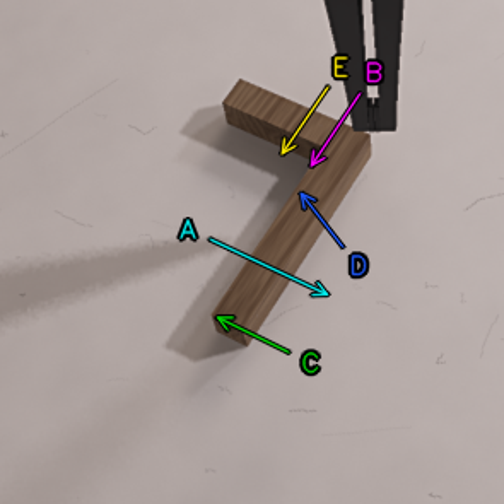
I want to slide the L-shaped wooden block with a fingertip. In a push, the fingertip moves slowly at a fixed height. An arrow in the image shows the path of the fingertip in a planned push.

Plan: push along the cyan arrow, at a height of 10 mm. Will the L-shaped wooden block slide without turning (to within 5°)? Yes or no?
No
